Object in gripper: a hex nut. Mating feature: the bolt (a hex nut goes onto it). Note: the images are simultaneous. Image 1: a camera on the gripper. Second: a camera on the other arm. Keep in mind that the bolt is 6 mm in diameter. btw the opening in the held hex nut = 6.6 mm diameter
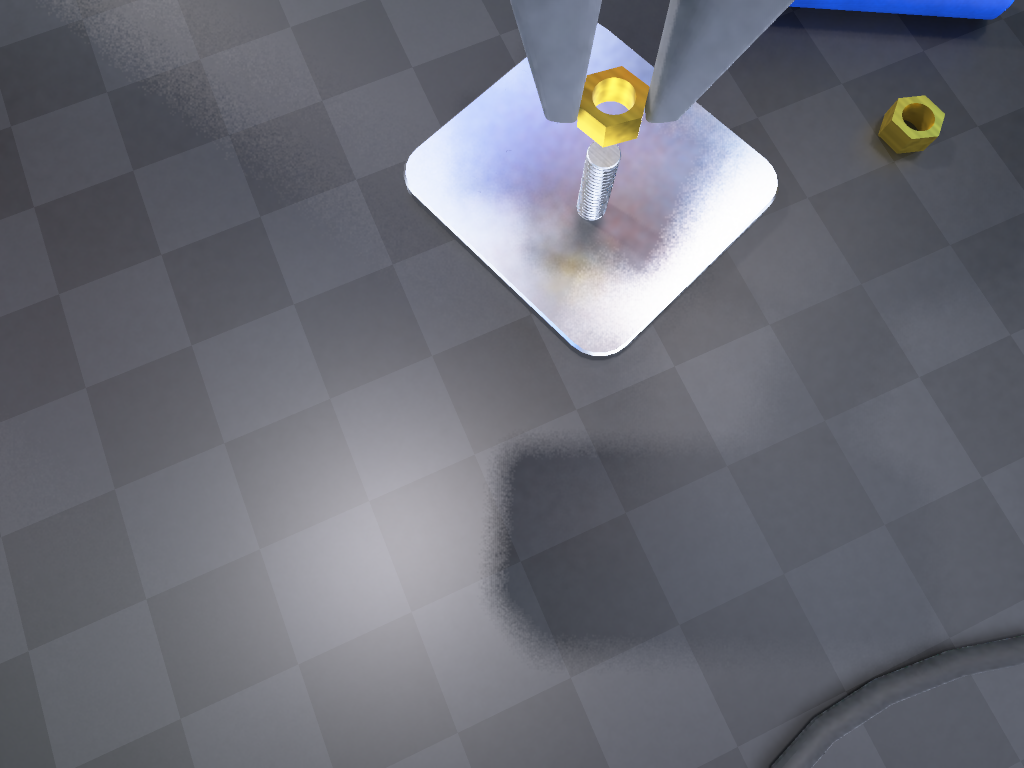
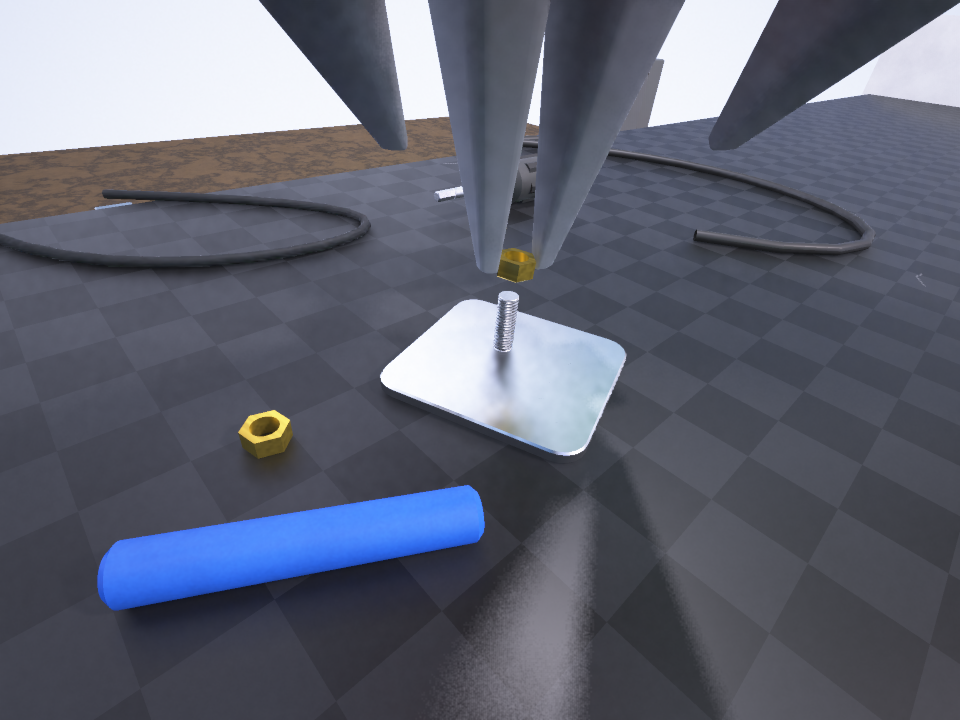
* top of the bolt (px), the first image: x=604, y=153
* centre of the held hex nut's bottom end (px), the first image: x=610, y=118
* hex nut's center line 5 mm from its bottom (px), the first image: x=614, y=96
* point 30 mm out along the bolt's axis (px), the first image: x=639, y=3
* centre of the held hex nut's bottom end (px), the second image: x=513, y=273
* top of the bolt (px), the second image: x=508, y=295
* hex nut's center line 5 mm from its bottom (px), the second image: x=516, y=256
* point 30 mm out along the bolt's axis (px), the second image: x=522, y=187
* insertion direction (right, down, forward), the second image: [-0.08, 0.81, 0.59]
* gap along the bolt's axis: 0.007 m
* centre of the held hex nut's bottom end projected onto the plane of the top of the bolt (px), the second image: x=510, y=297
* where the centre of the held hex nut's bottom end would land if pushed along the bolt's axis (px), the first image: x=603, y=147
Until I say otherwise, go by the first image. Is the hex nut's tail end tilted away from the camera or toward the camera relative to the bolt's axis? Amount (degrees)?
0°
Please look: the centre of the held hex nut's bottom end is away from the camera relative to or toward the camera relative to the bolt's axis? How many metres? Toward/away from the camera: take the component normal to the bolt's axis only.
away, 0.001 m
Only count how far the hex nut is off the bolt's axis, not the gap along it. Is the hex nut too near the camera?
No
